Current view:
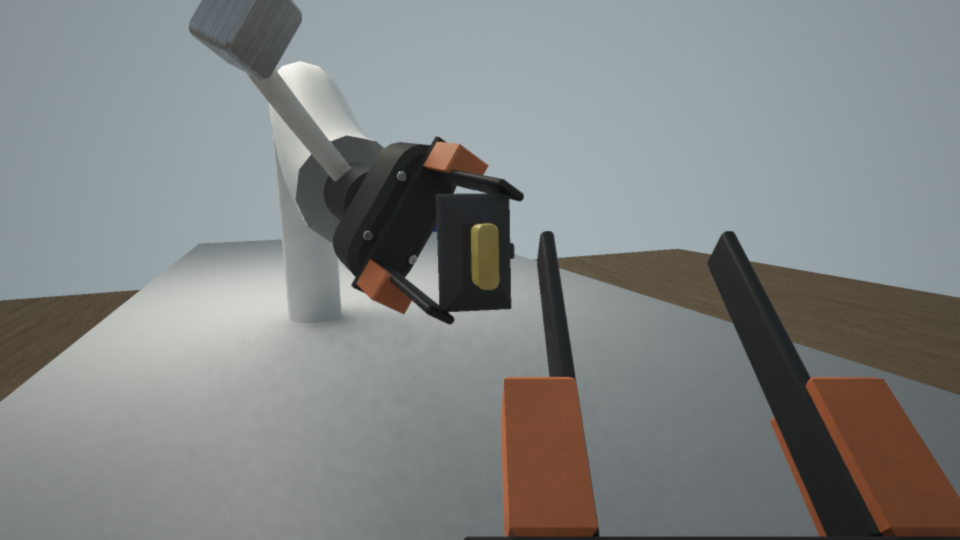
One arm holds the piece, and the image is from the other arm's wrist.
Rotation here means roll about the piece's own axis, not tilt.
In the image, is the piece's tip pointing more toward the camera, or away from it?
Toward

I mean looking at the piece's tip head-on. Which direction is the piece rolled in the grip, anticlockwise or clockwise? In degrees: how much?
31° anticlockwise
